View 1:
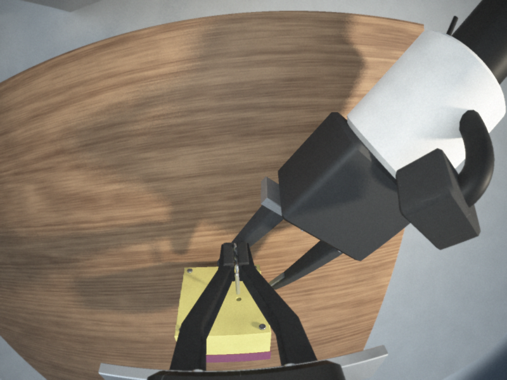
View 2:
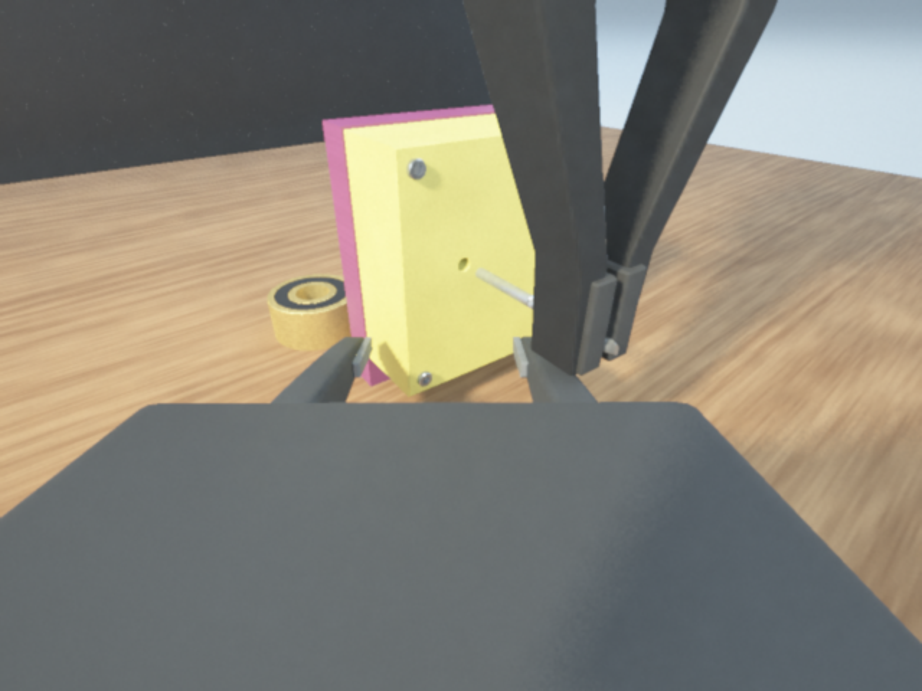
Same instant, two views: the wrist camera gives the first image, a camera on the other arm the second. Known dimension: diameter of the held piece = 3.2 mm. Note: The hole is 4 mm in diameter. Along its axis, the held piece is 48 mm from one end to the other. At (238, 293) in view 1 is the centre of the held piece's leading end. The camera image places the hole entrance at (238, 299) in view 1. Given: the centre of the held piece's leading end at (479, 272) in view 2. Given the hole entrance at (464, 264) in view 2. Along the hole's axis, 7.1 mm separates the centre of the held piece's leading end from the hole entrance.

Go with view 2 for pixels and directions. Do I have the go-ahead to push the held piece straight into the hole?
Yes. It's lined up and straight, so slide it straight in.
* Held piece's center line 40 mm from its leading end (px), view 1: (235, 253)
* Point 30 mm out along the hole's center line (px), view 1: (236, 271)
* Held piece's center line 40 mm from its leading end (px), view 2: (587, 333)
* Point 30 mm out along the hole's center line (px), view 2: (535, 305)
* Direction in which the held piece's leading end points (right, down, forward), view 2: [-0.59, -0.45, 0.68]
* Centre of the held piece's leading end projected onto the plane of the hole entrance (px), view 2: (464, 264)
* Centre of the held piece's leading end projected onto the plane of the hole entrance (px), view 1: (238, 299)

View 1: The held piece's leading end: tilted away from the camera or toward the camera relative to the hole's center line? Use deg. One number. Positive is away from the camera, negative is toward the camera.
0
